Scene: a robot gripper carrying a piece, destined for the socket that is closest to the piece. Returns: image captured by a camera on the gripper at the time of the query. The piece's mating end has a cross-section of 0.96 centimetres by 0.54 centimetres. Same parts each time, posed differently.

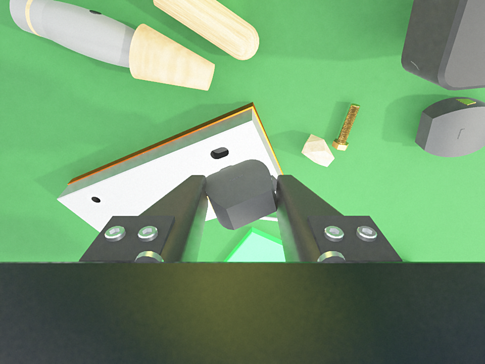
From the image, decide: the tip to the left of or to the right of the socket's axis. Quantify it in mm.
Right, 5.2 mm
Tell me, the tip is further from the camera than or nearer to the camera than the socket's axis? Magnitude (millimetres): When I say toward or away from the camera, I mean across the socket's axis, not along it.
Nearer, 1.6 mm
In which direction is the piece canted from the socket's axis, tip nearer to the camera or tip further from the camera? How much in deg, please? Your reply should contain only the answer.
Further, 17 degrees
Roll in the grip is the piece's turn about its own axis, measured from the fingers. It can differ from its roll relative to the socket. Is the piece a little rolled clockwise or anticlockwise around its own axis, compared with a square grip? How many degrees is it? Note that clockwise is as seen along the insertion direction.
Anticlockwise, 16 degrees
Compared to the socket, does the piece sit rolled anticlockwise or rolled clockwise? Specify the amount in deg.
Clockwise, 11 degrees
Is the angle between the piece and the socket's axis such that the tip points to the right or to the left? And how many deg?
Left, 17 degrees

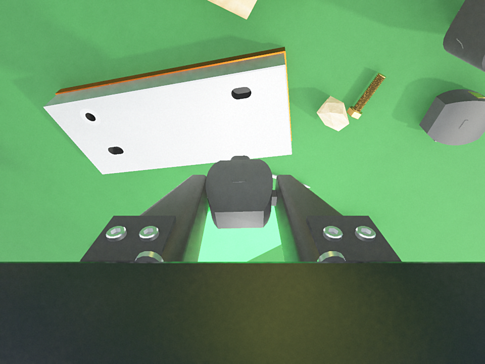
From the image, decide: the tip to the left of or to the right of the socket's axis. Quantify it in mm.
Right, 3.5 mm
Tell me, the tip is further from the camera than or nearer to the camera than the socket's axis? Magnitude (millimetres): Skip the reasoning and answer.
Further, 15.6 mm
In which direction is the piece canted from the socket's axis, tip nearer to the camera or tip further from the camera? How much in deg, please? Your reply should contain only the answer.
Further, 4 degrees
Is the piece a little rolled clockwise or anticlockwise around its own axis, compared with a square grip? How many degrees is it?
Anticlockwise, 2 degrees
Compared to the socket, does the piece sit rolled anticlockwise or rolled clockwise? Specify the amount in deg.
Clockwise, 9 degrees
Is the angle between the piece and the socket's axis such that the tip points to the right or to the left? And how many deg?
Left, 3 degrees

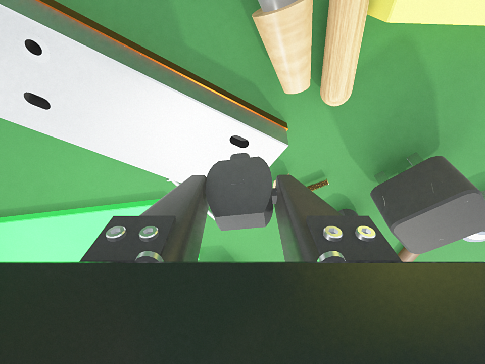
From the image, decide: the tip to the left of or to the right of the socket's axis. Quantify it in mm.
Right, 0.7 mm
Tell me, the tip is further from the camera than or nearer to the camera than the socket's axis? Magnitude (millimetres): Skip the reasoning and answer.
Nearer, 1.6 mm
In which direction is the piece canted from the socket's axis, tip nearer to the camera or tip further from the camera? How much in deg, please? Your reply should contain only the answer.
Nearer, 2 degrees
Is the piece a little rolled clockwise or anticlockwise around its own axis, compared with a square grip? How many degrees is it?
Anticlockwise, 8 degrees
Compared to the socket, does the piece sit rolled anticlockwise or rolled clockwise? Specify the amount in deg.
Anticlockwise, 37 degrees
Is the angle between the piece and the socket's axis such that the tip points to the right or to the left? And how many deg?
Left, 3 degrees

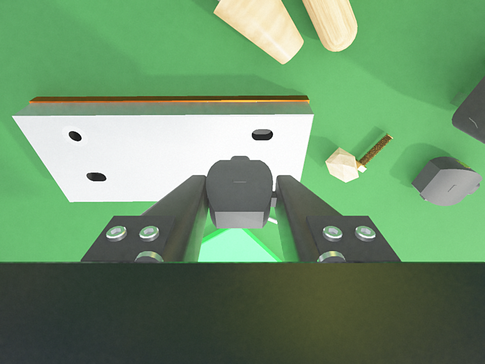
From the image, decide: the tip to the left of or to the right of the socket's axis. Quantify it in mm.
Left, 11.5 mm
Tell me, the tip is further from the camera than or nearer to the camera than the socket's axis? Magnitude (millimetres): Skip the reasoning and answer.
Further, 6.3 mm
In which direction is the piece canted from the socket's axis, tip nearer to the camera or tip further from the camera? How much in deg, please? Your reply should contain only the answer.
Nearer, 3 degrees
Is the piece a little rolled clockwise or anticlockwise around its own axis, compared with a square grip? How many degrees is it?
0 degrees
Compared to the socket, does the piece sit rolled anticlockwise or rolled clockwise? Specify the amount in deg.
0 degrees
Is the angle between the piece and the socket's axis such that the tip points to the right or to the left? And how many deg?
Right, 1 degree

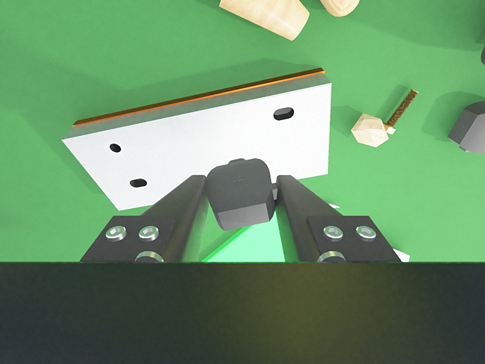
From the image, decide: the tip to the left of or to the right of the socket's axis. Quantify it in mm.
Left, 26.8 mm
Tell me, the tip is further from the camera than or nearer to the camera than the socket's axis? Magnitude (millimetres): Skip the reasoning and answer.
Further, 10.2 mm
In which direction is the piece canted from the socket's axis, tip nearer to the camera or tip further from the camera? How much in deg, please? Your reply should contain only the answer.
Further, 2 degrees
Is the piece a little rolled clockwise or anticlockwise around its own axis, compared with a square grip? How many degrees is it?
Anticlockwise, 11 degrees
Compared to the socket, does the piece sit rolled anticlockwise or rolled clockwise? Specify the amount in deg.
0 degrees
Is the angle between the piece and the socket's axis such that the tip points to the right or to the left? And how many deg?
Left, 3 degrees

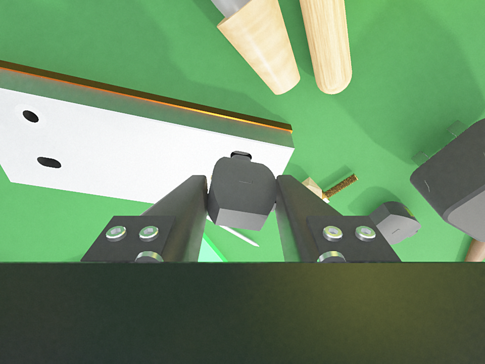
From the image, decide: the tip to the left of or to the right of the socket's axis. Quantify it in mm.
0.0 mm
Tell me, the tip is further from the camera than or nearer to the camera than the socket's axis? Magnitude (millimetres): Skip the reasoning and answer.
Further, 0.2 mm
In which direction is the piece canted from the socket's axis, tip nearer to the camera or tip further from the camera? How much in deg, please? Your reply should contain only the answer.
0 degrees
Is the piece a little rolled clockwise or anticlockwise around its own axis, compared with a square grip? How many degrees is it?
Clockwise, 14 degrees
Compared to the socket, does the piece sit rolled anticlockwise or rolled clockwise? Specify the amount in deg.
0 degrees
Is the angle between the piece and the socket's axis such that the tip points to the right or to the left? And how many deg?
0 degrees

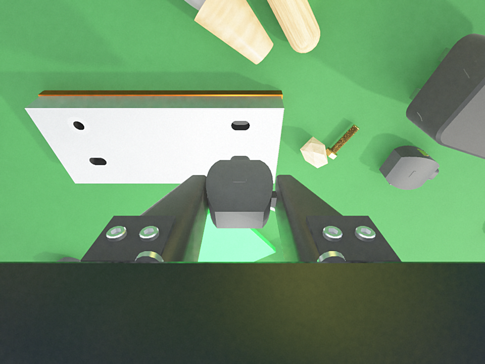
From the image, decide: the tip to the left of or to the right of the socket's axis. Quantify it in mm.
0.0 mm
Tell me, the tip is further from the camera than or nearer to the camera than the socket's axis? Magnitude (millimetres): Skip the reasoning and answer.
0.0 mm
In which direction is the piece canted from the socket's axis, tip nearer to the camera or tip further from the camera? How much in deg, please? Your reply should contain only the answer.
0 degrees
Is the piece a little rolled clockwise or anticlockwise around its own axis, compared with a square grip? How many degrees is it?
0 degrees
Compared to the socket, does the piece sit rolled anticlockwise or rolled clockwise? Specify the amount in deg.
0 degrees
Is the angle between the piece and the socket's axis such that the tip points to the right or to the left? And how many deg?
0 degrees
